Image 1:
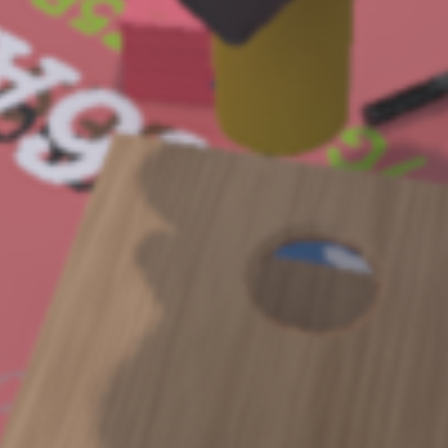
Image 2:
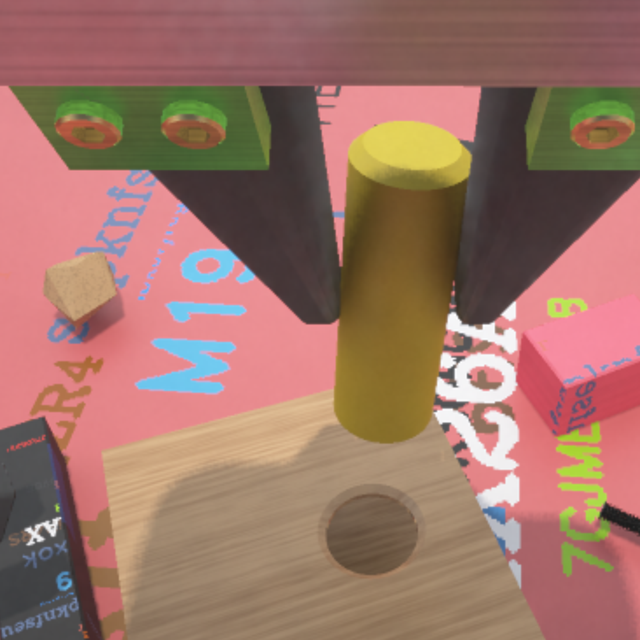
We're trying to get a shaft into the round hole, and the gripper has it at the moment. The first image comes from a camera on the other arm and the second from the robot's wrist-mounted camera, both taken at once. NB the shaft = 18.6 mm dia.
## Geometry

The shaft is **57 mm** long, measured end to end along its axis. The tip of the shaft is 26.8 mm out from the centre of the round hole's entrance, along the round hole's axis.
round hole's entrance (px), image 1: [316, 277]
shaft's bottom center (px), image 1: [282, 123]
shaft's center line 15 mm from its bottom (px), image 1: [282, 34]
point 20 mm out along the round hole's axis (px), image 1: [323, 191]
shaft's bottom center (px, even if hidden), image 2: [382, 413]
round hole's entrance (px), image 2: [371, 529]
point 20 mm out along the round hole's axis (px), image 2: [369, 472]
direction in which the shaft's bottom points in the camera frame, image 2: [-0.09, 0.76, 0.65]
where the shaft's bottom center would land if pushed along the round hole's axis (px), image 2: [384, 493]
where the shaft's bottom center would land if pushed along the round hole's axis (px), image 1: [276, 244]

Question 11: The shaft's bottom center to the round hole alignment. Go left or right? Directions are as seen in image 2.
left

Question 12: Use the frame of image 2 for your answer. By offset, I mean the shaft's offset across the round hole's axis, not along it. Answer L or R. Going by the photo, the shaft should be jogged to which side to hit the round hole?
L

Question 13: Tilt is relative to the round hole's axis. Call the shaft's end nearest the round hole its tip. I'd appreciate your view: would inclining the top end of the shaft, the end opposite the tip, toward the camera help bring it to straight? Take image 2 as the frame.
Yes

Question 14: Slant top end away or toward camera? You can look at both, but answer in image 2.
toward

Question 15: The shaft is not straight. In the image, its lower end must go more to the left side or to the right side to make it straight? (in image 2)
right

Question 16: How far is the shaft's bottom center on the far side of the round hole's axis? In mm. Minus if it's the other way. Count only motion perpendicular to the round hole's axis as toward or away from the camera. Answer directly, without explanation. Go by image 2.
8.4

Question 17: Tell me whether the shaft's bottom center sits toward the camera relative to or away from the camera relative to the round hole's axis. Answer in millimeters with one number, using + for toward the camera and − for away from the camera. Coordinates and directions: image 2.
-8.4
